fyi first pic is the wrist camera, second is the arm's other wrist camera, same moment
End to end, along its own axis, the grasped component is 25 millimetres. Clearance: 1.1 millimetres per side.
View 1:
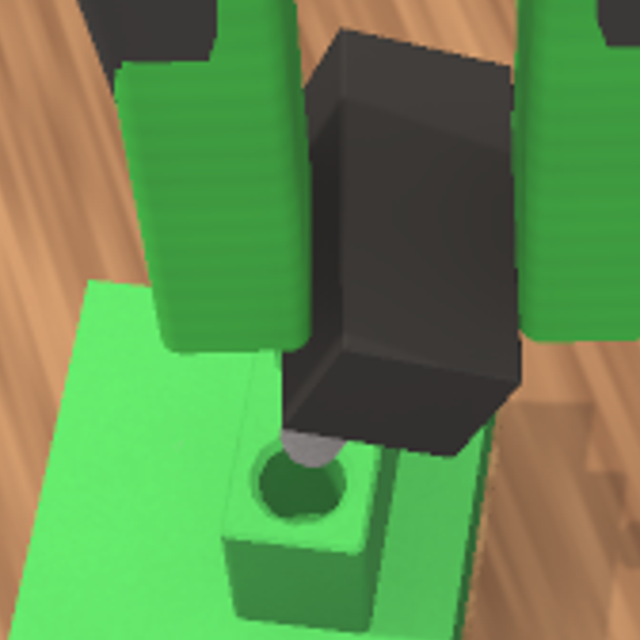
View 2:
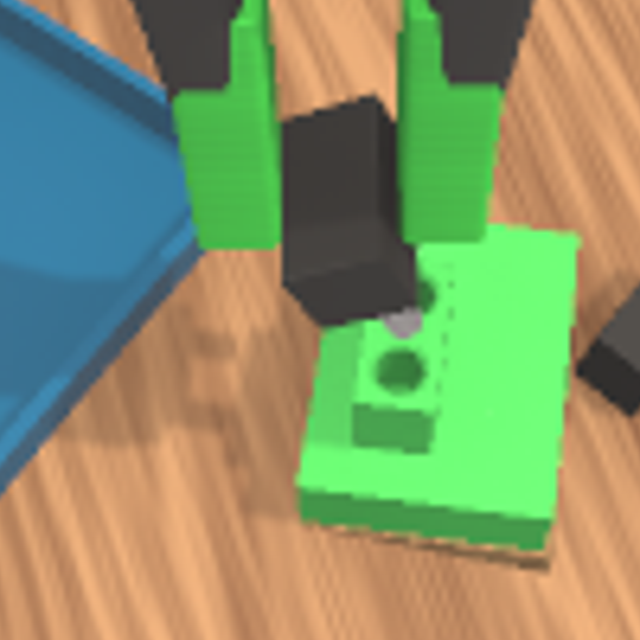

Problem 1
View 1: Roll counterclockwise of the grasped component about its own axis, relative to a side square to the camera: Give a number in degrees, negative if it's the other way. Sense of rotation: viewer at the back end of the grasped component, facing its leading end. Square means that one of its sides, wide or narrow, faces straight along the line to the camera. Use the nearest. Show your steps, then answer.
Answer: Across its leading end, its midline runs from [281, 363] to [336, 372]
Square to the camera, that would run from [285, 349] to [332, 385]
So it's rolled about 32° counterclockwise
So: +32
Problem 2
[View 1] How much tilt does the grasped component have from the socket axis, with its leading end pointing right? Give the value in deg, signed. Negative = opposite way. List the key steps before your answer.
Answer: Leading end at [309, 367]
20 mm back along its center line: [406, 236]
If it were straight, that would be at [294, 214]
The difference has a component of 109.5 px right
At about 14.35 px/mm, that's 109.5 / 14.35 = 7.6 mm
Its back end leans asin(7.6 / 20) = 22° that way, so its leading end points left
So: -22
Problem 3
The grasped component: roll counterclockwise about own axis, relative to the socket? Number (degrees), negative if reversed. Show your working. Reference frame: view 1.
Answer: Across its leading end, its midline runs from [281, 363] to [336, 372]
Matched to the socket, that would run from [281, 358] to [336, 377]
So it's rolled about 10° counterclockwise
So: +10
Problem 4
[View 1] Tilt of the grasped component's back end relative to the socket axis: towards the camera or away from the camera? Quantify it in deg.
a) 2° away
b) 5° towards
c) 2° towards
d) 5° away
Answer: b
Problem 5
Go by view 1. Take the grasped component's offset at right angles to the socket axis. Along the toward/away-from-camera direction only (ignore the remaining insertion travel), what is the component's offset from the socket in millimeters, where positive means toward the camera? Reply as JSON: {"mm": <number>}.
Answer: {"mm": 1.6}
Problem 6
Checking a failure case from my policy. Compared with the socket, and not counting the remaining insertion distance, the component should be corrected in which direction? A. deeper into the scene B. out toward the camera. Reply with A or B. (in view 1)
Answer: A
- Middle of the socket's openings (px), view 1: [314, 412]
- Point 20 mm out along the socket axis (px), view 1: [300, 270]
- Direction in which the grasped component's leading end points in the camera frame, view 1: [-0.36, 0.31, 0.88]
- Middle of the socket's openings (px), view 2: [404, 330]
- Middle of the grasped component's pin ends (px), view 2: [404, 285]
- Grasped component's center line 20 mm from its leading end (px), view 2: [344, 204]
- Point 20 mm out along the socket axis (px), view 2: [407, 254]
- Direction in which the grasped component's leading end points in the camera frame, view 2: [0.41, 0.38, 0.83]
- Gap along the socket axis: 9.3 mm
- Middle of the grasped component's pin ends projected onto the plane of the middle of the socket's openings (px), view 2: [403, 320]
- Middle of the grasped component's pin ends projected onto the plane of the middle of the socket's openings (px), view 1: [315, 430]
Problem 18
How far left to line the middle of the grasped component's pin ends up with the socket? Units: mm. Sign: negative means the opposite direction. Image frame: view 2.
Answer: -0.2
